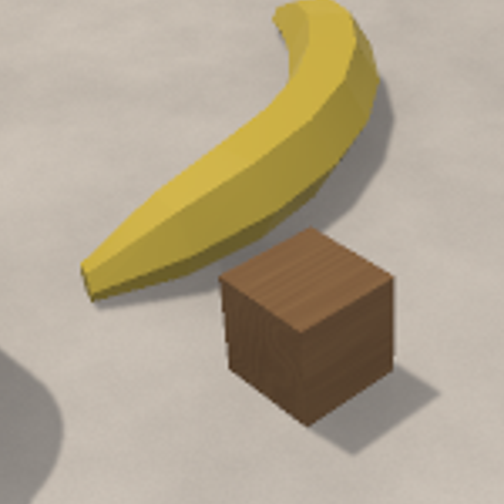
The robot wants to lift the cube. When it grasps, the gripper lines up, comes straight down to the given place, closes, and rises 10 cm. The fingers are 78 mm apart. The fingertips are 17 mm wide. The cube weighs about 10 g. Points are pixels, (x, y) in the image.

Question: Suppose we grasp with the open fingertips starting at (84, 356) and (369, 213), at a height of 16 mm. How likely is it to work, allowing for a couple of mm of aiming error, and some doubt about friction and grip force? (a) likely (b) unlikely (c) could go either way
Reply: c
